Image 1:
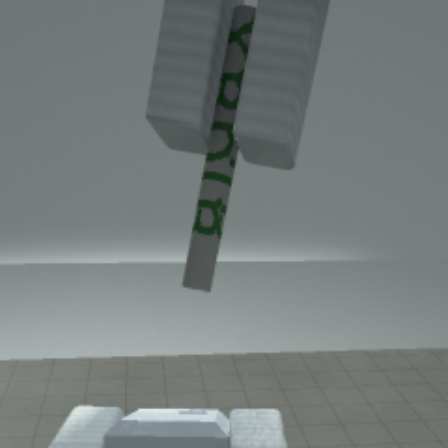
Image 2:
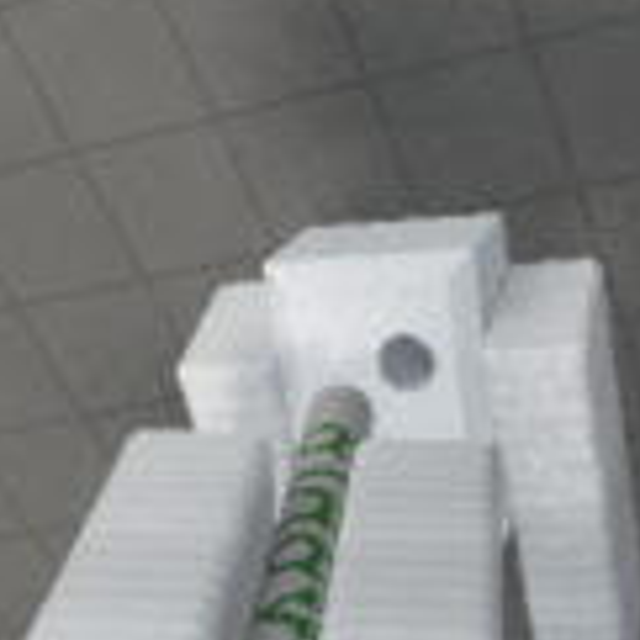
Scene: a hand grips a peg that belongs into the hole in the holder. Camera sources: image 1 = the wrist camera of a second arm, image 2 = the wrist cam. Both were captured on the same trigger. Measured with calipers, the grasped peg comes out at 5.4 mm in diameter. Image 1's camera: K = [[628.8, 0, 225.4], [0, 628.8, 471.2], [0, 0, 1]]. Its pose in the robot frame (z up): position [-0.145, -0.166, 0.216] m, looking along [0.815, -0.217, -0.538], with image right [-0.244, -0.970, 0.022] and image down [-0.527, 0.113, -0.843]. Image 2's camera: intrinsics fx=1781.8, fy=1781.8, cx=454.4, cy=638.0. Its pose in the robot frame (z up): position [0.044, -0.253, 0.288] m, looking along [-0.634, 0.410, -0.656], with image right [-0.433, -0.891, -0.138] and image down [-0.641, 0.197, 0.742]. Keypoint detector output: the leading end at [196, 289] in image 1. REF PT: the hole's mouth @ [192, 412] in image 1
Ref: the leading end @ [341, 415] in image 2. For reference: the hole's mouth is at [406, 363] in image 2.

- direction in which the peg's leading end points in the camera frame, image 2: [0.02, -0.45, 0.89]
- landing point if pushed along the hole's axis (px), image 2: [407, 336]
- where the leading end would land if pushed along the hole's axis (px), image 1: [195, 411]
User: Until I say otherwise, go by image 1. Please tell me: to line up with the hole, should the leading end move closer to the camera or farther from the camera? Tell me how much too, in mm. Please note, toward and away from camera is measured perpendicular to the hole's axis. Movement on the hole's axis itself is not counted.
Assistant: closer, 2 mm
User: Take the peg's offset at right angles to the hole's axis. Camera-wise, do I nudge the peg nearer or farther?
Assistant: nearer
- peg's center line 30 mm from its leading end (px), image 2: [307, 571]
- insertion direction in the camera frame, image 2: [0.21, -0.43, 0.88]
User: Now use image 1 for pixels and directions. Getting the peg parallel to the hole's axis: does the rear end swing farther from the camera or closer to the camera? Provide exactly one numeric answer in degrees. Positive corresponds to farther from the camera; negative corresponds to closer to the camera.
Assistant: 2
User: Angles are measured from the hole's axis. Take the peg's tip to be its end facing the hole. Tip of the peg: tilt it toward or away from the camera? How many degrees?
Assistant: Toward, 2°
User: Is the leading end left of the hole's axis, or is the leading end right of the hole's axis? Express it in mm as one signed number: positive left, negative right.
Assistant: -1
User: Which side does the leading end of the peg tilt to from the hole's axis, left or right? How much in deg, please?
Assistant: left, 11°
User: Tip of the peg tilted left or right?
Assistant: Left
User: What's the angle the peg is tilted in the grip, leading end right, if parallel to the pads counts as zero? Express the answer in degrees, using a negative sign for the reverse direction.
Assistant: 0
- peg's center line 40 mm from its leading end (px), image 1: [241, 51]
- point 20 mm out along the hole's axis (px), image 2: [349, 435]
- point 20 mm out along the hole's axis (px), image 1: [193, 301]
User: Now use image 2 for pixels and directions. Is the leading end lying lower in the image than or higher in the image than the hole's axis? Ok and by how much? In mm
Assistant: higher, 3 mm
